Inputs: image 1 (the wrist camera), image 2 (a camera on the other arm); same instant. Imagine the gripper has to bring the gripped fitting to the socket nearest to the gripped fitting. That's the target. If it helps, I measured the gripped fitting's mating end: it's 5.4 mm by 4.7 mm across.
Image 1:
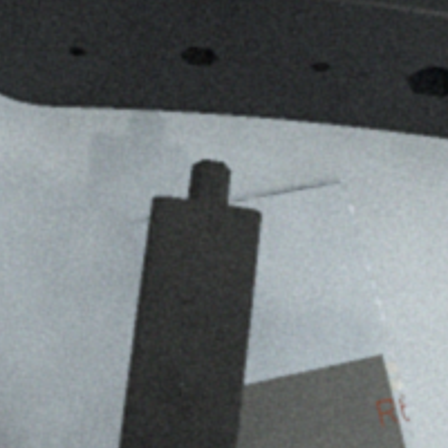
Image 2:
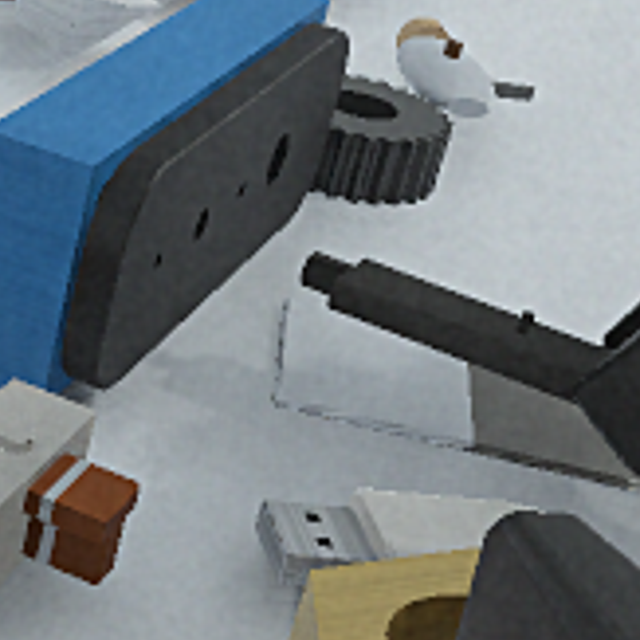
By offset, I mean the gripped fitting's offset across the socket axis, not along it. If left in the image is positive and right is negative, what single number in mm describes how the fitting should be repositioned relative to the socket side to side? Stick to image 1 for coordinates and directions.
+2.6 mm
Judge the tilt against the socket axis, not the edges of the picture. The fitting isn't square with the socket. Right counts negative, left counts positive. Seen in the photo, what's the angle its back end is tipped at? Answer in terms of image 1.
3°
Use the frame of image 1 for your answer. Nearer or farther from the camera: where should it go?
nearer
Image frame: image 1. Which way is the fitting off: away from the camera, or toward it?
away
